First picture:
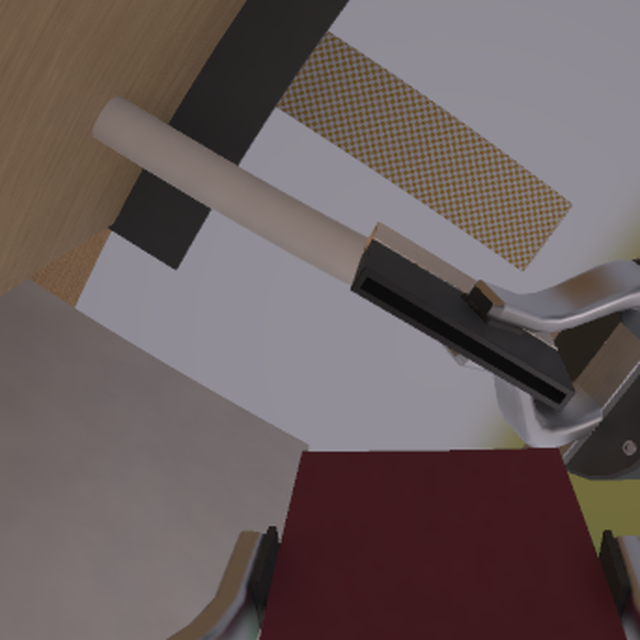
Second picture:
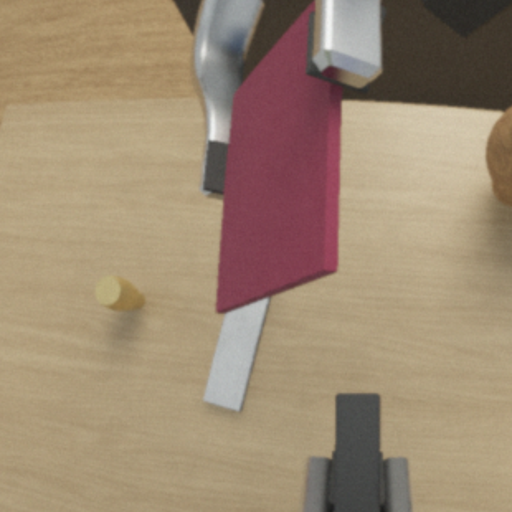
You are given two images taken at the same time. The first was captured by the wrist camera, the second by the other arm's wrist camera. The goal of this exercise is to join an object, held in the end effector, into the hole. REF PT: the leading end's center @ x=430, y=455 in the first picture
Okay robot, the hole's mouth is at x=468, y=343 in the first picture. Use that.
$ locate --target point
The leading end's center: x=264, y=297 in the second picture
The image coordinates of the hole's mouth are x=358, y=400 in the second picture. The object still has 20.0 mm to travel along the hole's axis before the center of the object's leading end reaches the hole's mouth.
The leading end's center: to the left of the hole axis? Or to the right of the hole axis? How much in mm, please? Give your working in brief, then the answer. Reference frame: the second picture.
Leading end at x=264, y=297, hole at x=358, y=400
Gap along the axis ≈ 20.0 mm
Pushed straight in, it lands at x=260, y=398
Its miss has a component of 97.7 px to the left
Scale that way ≈ 5.18 px/mm
Offset = 97.7 / 5.18 = 18.9 mm
Answer: Left, 18.9 mm

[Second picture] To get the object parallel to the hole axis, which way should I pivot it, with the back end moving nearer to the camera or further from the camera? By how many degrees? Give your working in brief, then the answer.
Leading end at x=264, y=297
50 mm back along its center line: x=278, y=77
If it were straight, that would be at x=277, y=81
The difference has a component of 3.4 px nearer to the camera
At about 2.39 px/mm, that's 3.4 / 2.39 = 1.4 mm
Its back end leans asin(1.4 / 50) = 2° that way, so its leading end points further from the camera
Answer: Further, 2°

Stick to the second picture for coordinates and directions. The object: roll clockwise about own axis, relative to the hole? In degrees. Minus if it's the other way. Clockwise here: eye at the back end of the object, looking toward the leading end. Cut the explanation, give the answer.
-32
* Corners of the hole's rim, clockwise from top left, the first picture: x=367, y=276, x=567, y=394, x=559, y=405, x=359, y=288
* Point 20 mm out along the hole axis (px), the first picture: x=473, y=383
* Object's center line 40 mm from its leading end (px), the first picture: x=439, y=589
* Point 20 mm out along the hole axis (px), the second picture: x=358, y=299
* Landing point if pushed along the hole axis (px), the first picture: x=430, y=409

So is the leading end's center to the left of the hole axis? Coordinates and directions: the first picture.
Yes

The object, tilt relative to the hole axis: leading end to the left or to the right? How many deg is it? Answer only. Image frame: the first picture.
Left, 1°
